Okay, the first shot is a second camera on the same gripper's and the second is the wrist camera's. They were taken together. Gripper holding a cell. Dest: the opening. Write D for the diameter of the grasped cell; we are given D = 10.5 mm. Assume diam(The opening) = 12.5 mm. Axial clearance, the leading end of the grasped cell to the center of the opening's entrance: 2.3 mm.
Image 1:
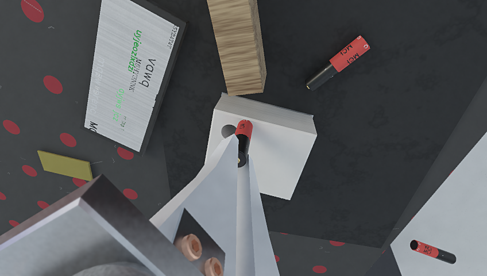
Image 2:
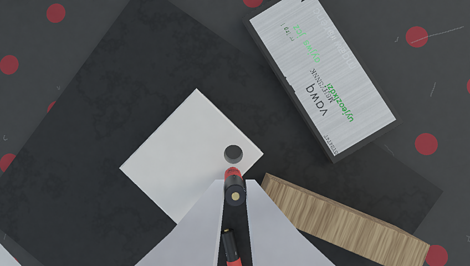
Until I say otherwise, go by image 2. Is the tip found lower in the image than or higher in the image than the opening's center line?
Lower
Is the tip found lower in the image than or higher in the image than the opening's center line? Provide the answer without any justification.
Lower
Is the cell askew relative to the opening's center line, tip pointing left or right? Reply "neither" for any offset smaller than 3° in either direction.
neither
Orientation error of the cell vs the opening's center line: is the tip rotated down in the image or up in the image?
Up
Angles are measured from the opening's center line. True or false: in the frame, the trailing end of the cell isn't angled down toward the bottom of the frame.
False
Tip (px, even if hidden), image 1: (245, 126)
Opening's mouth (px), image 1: (229, 132)
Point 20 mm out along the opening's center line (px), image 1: (224, 146)
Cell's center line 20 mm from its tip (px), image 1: (241, 139)
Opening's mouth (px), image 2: (233, 154)
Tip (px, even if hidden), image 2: (232, 174)
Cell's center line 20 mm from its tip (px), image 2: (233, 182)
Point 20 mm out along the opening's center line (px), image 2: (233, 157)
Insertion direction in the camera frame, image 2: [0.00, -0.01, 1.00]
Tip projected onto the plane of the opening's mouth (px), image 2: (232, 174)
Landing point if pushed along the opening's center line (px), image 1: (245, 125)
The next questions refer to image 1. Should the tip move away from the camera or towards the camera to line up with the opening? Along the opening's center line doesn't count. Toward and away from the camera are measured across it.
Away
